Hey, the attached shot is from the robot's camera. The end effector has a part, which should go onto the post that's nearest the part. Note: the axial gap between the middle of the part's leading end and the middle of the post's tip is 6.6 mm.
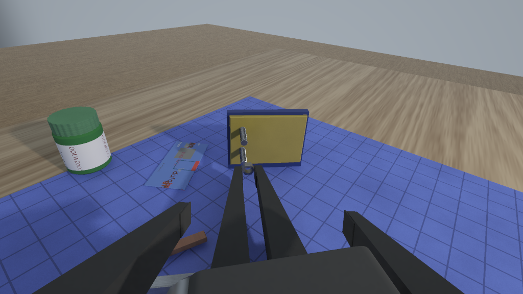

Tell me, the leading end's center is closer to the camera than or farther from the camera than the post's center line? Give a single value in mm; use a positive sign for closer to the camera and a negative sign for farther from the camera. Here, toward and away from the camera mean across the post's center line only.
1.3
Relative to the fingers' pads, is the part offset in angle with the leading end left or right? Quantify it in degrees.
Hard to tell from this view: probably between 22 degrees left and 18 degrees right. I'd look again from closer, or from another side.
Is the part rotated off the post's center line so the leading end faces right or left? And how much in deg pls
Hard to tell from this view: somewhere between 8 degrees left and 25 degrees right. I'd look again from closer, or from another side.
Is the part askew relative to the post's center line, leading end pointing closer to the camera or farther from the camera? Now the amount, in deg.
Can't tell exactly from this view: somewhere between 11 degrees closer and 22 degrees farther. A closer look or another angle would help.
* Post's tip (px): (243, 163)
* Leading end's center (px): (247, 166)
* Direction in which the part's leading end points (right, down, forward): [-0.14, -0.53, 0.84]
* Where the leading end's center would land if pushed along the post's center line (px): (247, 162)
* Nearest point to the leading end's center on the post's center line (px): (244, 168)
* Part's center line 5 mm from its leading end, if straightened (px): (248, 170)
